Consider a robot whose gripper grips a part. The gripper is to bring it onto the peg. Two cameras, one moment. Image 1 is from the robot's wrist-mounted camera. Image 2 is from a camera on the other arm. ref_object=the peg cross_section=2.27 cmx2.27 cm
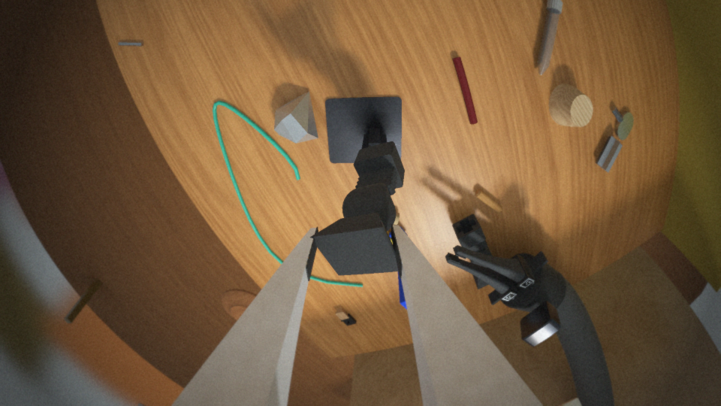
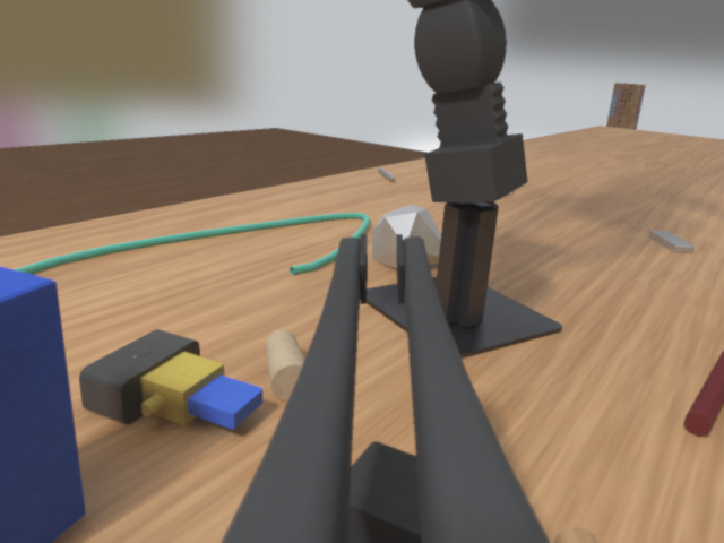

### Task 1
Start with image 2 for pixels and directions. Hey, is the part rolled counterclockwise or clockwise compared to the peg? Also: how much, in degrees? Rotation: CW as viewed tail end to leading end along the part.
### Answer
Counterclockwise, 19.3°
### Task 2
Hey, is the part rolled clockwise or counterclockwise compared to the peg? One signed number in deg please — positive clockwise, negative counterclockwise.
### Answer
-19.3
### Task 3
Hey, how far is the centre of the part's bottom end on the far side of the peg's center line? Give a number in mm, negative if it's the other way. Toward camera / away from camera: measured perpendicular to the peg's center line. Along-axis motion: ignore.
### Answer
-5.8
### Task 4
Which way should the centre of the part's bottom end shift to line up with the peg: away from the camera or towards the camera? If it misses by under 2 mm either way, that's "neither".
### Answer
Away
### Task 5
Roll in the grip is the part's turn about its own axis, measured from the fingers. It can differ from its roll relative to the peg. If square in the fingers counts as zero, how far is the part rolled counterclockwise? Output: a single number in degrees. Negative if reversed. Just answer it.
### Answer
21.3
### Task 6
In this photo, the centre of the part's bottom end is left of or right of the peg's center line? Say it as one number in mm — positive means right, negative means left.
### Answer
2.8
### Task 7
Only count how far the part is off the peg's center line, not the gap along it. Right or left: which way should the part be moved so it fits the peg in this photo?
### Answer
left
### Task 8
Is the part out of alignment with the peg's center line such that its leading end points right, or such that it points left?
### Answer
Right
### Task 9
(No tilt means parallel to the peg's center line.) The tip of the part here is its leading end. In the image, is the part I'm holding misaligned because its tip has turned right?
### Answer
Yes
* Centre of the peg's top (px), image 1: (374, 156)
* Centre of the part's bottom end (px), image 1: (382, 160)
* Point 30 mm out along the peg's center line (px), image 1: (374, 170)
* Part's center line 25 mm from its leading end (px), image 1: (377, 178)
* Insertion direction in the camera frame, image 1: [0.06, -0.48, 0.88]
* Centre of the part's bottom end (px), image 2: (480, 192)
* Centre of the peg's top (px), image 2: (472, 200)
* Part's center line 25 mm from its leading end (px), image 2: (472, 133)
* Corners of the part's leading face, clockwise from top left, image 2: (429, 202), (466, 184), (529, 181), (495, 201)
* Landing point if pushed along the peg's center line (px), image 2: (478, 204)
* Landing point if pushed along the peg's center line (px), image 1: (382, 158)
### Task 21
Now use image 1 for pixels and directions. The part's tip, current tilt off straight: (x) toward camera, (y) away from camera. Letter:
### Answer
x
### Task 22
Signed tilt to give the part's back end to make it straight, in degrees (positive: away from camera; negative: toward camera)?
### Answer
-11.7°
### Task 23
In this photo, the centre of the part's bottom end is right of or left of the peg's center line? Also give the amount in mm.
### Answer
Right, 6.1 mm
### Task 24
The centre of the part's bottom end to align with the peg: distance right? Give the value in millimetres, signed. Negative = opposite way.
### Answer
-6.1
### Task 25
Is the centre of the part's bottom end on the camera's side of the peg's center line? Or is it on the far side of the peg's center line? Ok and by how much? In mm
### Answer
Far side, 1.9 mm
